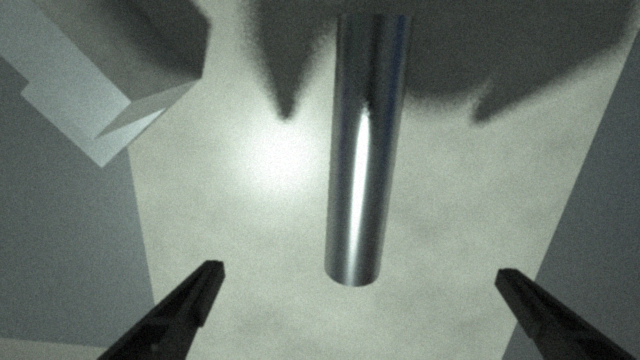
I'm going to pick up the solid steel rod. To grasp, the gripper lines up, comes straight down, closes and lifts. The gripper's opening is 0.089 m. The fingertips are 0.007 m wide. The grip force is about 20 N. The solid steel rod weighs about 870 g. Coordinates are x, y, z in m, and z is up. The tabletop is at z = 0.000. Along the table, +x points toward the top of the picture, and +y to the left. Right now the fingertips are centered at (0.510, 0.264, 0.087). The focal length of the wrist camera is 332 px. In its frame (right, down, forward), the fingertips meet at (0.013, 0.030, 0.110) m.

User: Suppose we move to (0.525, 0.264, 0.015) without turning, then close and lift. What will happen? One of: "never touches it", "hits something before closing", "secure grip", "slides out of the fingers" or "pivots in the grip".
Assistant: secure grip

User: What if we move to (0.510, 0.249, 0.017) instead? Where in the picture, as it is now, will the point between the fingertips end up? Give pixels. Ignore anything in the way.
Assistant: (378, 184)

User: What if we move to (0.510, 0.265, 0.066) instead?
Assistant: (352, 237)

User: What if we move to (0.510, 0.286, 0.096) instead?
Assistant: (290, 290)

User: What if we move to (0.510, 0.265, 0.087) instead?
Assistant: (355, 272)
